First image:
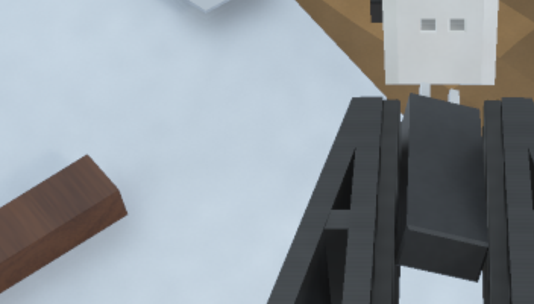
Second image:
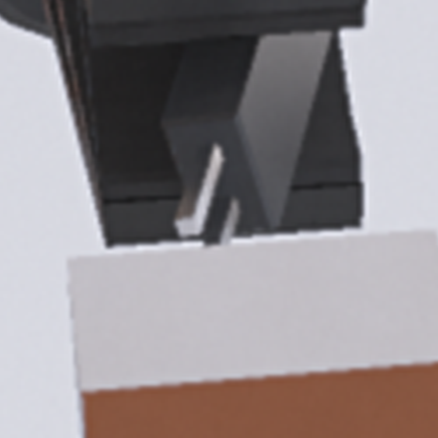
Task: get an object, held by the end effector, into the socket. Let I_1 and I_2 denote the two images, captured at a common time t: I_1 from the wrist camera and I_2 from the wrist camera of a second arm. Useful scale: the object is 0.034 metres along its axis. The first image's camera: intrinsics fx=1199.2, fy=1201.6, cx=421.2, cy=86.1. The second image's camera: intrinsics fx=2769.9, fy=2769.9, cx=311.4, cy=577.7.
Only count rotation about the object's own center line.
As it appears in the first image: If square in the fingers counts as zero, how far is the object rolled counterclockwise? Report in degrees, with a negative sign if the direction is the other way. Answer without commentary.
-15

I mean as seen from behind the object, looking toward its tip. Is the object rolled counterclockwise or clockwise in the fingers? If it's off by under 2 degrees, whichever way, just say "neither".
clockwise

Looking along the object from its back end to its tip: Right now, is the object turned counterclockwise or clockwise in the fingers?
clockwise
